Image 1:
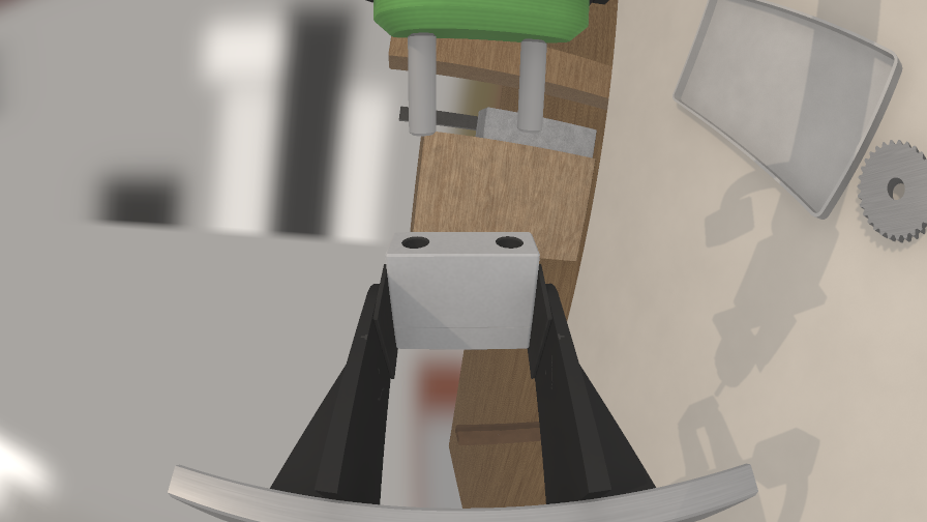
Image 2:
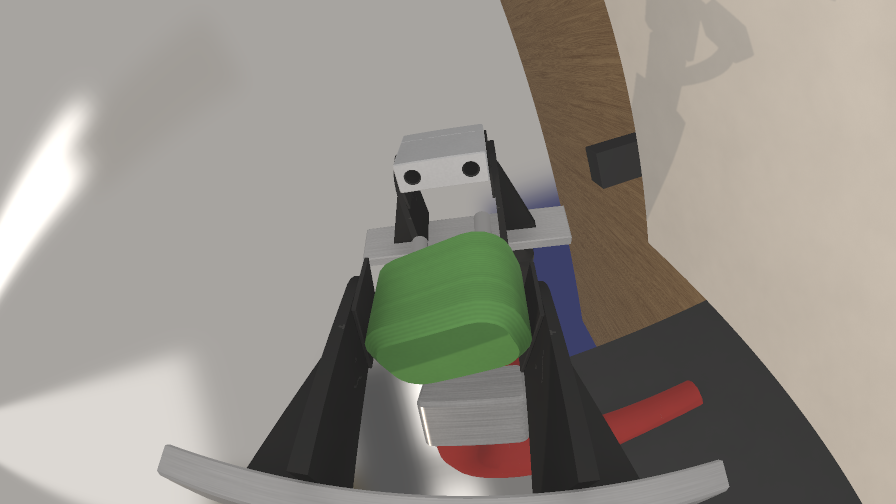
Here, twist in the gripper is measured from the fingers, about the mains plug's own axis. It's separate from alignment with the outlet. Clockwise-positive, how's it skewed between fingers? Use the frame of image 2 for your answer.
-28°
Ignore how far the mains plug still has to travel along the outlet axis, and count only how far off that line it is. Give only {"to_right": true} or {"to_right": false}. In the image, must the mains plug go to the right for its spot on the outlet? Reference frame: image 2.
{"to_right": false}
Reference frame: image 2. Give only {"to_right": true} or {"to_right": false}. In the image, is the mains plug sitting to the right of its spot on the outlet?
{"to_right": true}
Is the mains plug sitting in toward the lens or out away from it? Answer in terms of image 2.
out
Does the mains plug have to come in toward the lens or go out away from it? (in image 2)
in
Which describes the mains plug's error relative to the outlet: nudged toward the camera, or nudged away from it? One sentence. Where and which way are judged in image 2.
It's nudged away from the camera.
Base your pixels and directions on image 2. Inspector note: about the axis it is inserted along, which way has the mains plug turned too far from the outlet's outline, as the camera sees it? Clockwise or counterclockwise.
counterclockwise
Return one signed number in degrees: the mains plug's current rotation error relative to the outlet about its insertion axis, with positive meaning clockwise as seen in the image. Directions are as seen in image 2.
-17
